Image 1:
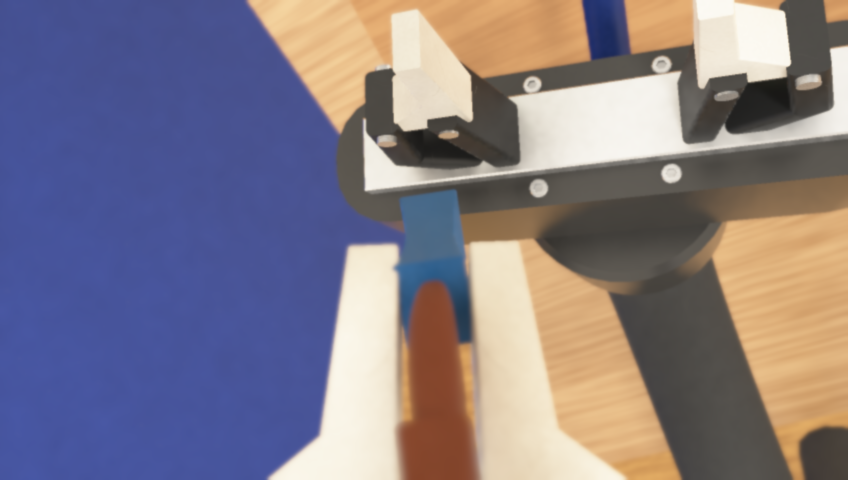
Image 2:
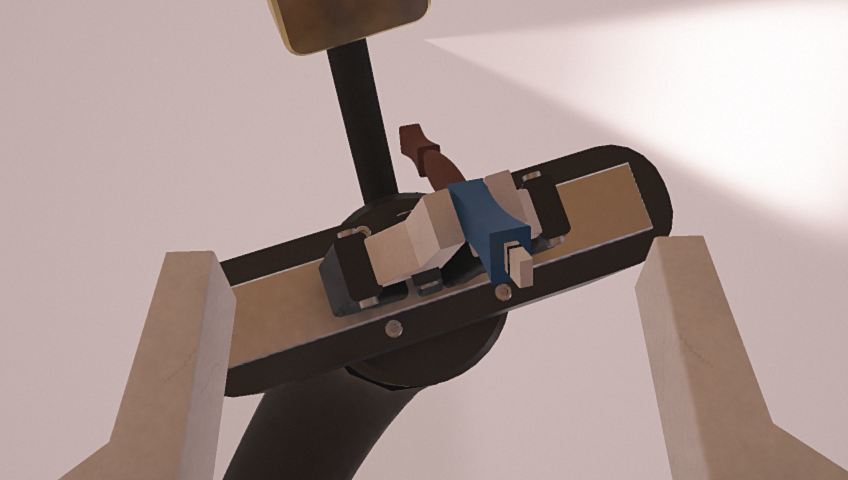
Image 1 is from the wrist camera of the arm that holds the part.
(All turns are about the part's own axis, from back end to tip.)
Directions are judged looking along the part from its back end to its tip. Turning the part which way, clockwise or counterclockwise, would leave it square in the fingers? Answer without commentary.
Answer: Clockwise

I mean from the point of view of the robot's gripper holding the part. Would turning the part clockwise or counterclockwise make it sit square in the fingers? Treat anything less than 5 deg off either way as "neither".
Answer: Clockwise
